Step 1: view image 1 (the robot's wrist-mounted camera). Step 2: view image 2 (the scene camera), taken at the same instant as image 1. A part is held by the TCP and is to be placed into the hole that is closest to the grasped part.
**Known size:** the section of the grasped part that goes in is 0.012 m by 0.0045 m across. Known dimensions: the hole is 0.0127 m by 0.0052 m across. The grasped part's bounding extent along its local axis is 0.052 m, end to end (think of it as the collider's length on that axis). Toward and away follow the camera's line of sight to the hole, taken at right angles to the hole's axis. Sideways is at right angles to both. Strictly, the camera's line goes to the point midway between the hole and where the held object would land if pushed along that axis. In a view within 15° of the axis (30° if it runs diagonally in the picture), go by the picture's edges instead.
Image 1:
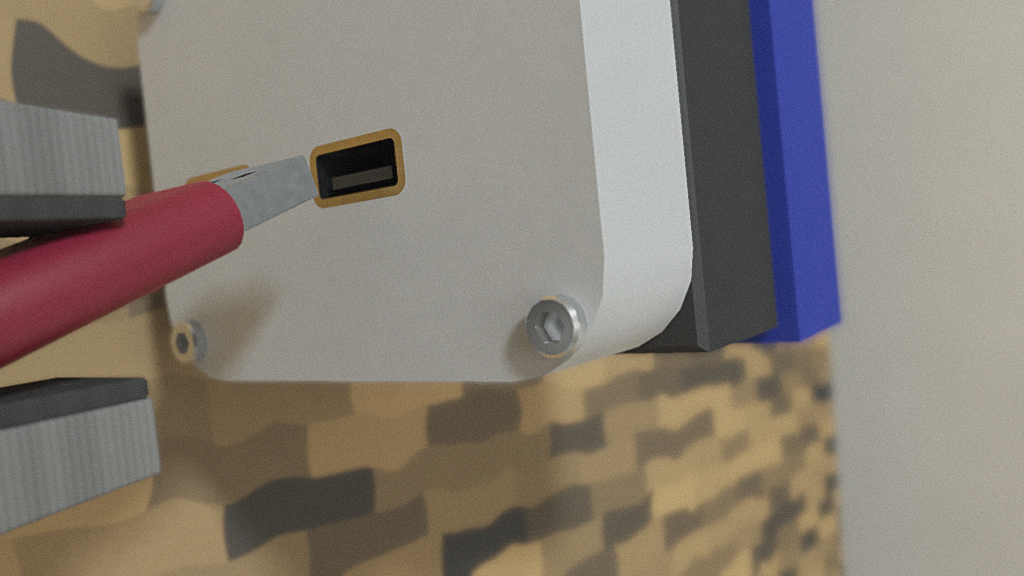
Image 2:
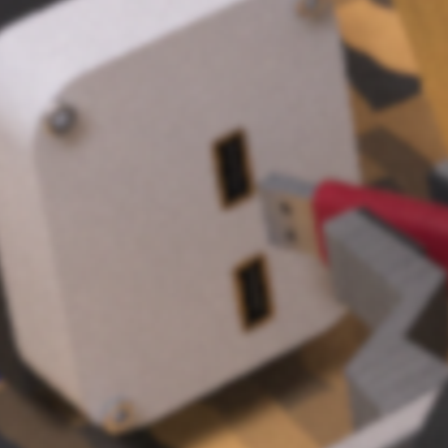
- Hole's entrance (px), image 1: (355, 169)
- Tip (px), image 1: (274, 183)
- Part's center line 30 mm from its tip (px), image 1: (9, 300)
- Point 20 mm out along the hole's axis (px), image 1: (197, 161)
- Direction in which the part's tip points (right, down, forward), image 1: [0.47, -0.41, 0.78]
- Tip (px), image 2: (268, 207)
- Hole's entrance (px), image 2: (233, 169)
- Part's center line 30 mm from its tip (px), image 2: (417, 245)
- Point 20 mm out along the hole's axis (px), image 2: (301, 218)
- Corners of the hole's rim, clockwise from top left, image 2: (214, 144), (241, 131), (251, 194), (225, 207)
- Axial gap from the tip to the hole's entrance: 7.9 mm
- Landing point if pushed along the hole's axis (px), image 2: (242, 188)
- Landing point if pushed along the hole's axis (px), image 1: (329, 184)
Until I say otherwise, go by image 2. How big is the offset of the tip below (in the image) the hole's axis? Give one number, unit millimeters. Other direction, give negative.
1.7
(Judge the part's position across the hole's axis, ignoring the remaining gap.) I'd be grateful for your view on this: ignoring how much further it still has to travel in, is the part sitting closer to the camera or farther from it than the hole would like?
farther
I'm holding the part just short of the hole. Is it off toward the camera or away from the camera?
It's off away from the camera.
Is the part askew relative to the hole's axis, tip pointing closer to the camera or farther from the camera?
Closer
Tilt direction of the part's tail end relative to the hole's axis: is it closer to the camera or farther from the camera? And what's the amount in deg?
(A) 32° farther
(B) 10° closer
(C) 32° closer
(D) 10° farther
D
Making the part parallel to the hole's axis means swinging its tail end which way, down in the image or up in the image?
Down
